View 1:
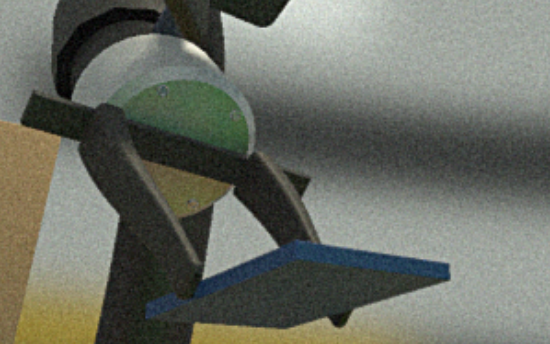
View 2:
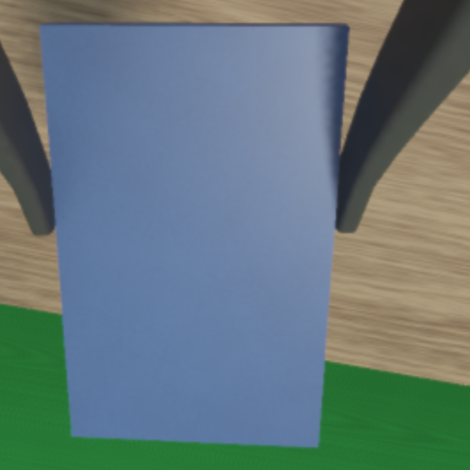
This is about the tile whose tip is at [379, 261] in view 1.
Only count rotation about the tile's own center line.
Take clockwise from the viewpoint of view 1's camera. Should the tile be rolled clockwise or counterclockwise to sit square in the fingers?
clockwise
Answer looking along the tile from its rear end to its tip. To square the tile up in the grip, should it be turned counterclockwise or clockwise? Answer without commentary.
counterclockwise
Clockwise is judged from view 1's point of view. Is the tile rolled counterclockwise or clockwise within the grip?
counterclockwise
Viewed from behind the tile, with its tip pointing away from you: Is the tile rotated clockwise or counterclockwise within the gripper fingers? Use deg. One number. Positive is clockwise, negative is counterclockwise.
4.8
